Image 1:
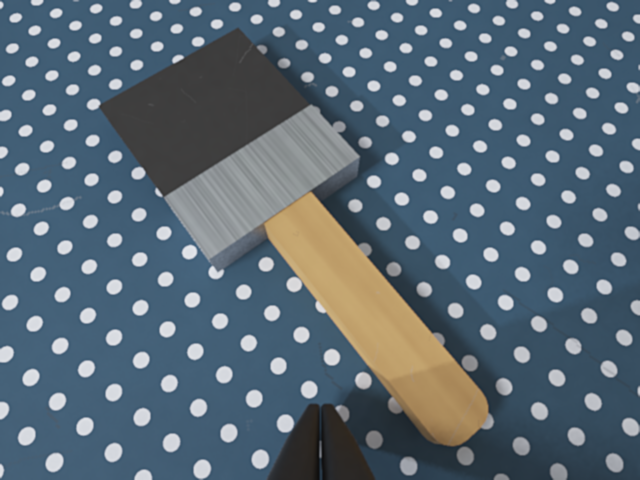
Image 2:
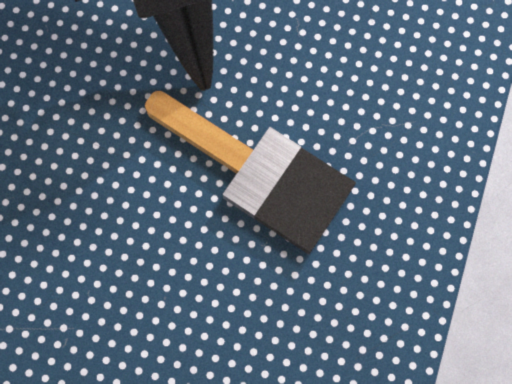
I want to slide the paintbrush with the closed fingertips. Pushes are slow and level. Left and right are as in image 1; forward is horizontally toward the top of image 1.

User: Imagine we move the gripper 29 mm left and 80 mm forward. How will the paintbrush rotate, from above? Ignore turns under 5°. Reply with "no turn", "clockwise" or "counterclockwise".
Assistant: clockwise

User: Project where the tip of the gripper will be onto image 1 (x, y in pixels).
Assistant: (235, 167)

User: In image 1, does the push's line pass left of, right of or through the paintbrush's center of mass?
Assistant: Left of it
